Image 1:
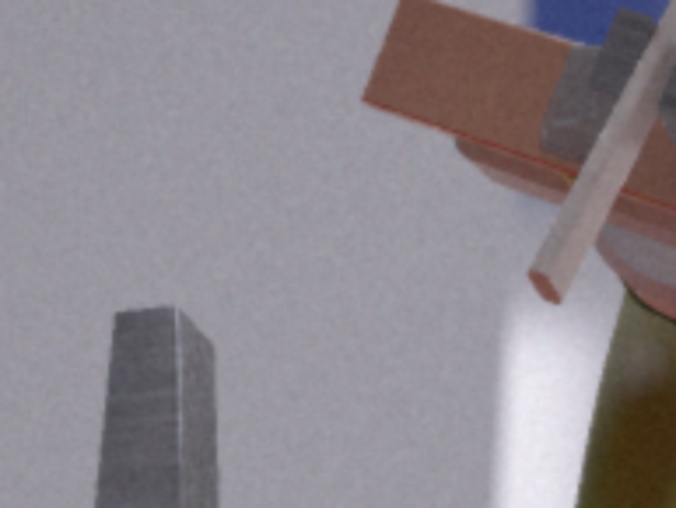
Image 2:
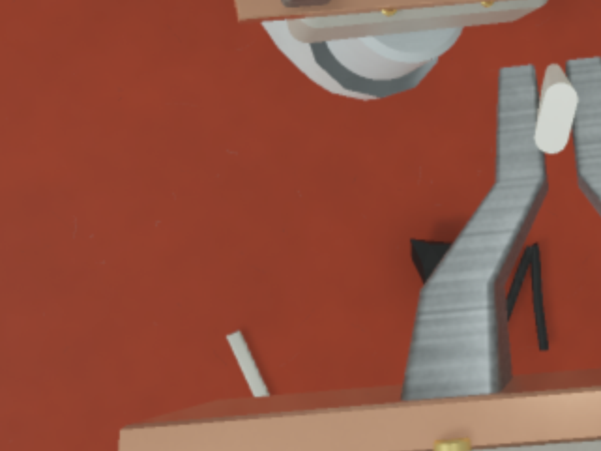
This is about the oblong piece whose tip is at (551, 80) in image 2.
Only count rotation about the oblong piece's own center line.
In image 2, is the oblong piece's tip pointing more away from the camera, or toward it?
away

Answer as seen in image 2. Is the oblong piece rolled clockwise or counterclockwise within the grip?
clockwise
